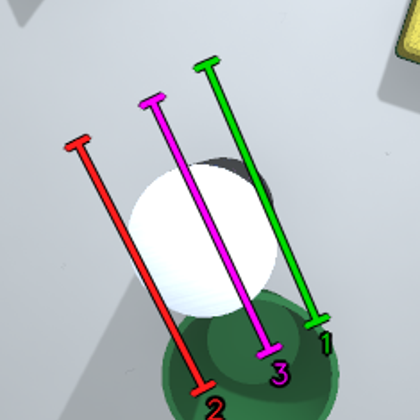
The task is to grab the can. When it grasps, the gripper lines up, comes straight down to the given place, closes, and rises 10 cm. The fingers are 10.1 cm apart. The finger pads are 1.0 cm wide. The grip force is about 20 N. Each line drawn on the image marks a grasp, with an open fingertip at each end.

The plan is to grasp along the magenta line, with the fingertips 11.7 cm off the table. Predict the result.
It's held firmly, and lifts cleanly.
